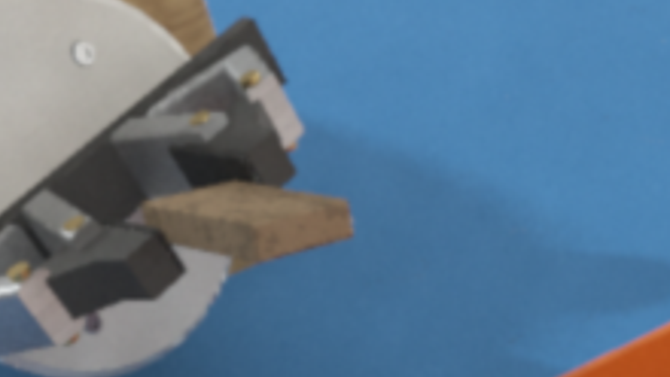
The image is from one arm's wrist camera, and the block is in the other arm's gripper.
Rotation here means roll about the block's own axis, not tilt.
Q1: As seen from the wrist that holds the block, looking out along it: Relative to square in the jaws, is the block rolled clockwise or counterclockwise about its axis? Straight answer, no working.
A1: Counterclockwise
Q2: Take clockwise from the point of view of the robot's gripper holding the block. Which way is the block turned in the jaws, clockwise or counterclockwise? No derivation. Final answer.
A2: Counterclockwise
